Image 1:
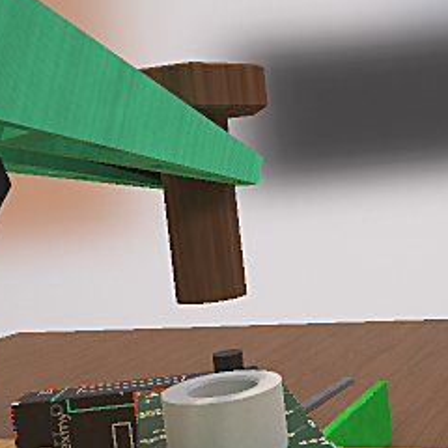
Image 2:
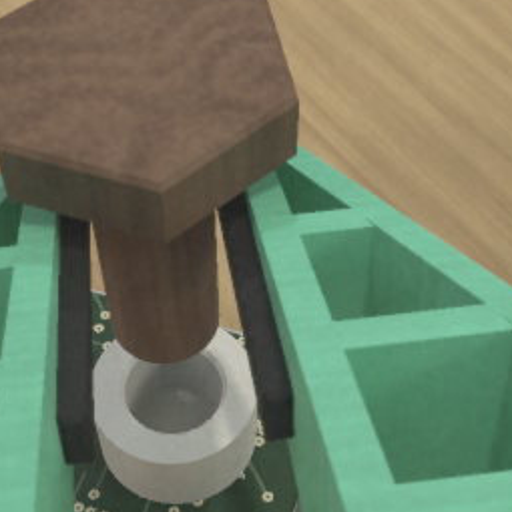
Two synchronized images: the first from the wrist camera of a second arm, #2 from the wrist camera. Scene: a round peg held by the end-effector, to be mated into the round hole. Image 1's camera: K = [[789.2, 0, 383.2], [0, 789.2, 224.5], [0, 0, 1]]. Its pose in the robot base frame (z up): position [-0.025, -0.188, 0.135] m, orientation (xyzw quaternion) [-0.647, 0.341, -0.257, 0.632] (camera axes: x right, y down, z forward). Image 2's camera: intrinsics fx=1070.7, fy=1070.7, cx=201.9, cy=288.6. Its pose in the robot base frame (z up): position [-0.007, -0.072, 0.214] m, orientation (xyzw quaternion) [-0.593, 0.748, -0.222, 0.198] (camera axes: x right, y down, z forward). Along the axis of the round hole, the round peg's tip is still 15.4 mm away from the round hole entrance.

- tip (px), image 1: (212, 297)
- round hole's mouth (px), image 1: (222, 386)
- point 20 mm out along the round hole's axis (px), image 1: (208, 270)
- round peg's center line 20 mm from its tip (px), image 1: (198, 180)
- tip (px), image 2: (165, 317)
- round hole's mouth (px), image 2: (173, 387)
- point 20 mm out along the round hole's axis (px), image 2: (162, 293)
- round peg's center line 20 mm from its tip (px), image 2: (151, 200)
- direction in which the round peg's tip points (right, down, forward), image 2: [0.03, 0.57, 0.82]
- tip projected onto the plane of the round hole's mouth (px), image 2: (173, 386)
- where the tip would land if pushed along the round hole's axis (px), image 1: (222, 386)

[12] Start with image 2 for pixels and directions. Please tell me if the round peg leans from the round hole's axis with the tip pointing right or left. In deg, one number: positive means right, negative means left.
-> 0
